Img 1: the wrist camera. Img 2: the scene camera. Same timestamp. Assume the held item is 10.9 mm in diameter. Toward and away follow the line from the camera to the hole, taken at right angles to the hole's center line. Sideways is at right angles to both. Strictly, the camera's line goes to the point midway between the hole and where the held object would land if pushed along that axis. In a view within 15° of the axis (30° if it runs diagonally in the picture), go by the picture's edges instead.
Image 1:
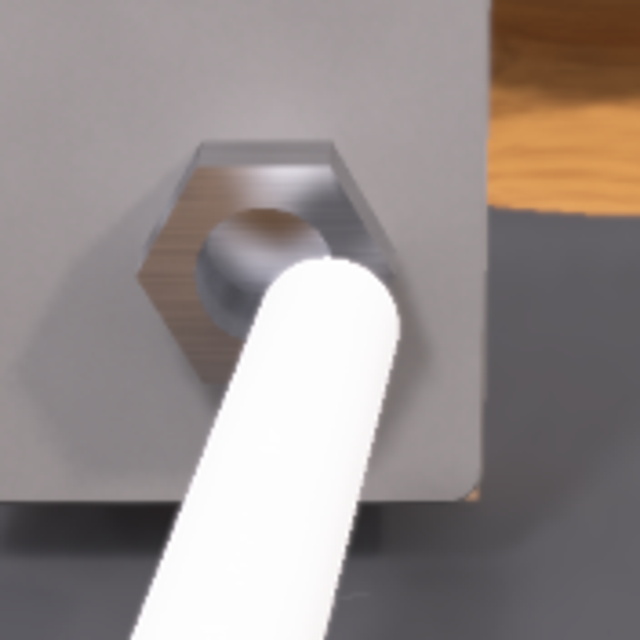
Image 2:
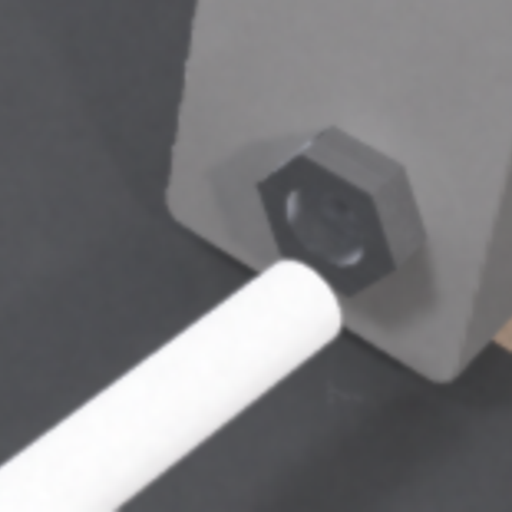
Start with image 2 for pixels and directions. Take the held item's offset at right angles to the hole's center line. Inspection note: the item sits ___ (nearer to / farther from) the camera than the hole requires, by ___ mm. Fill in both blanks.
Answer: Nearer to, 2.3 mm
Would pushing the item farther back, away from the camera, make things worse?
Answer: No
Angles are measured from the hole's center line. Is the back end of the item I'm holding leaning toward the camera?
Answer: No.
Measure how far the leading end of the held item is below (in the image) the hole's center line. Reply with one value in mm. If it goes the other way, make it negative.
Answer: 4.9
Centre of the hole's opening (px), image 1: (265, 276)
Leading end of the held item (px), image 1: (328, 326)
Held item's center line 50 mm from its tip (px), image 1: (251, 571)
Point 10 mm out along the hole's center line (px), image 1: (260, 314)
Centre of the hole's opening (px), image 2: (324, 226)
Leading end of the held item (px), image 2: (303, 301)
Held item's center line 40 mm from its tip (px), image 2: (88, 465)
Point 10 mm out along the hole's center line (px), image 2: (281, 265)
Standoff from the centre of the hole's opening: 13.5 mm
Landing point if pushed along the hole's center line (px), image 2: (361, 247)
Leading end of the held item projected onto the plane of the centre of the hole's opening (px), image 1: (331, 275)
